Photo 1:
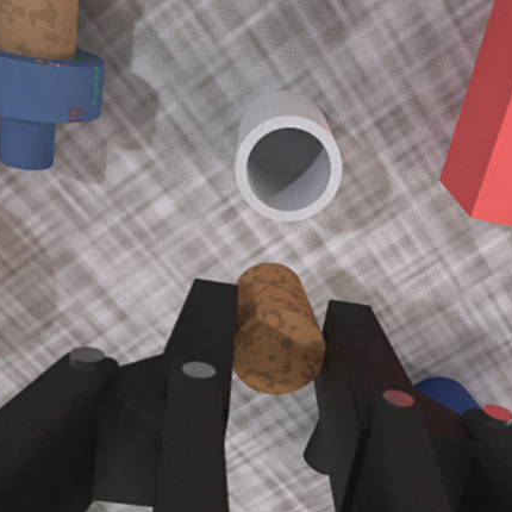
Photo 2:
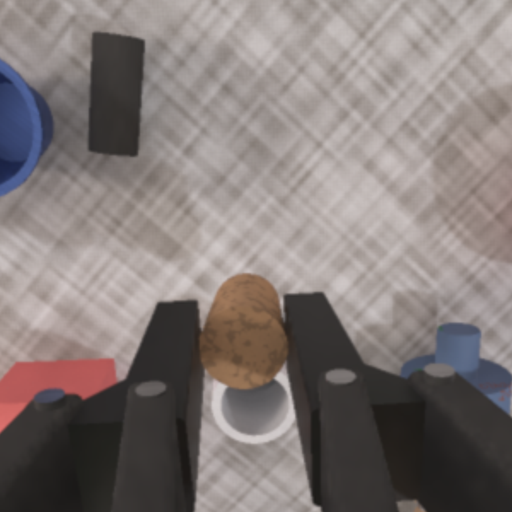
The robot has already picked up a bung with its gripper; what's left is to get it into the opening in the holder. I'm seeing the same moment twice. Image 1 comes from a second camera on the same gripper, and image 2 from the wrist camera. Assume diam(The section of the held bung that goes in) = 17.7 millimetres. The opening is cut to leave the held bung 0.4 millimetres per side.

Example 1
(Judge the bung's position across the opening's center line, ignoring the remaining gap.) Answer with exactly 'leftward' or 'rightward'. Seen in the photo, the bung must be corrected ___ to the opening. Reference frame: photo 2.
rightward
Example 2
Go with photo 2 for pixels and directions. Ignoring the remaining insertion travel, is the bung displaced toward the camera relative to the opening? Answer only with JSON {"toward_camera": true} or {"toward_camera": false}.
{"toward_camera": true}
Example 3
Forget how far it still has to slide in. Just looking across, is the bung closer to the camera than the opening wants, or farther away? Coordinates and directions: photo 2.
closer
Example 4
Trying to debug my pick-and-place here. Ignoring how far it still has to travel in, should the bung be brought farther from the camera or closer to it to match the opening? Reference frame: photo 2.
Farther
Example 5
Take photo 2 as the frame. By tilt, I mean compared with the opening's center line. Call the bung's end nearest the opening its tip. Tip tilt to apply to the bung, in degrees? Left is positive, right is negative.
+2.3°
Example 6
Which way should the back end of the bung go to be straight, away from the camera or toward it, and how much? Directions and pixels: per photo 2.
Toward the camera, 1.9 degrees.
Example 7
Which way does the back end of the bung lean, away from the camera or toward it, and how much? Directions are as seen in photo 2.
Away from the camera, 1.9 degrees.
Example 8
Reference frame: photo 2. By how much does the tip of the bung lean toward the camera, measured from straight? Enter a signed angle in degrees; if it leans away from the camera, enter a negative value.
1.9°
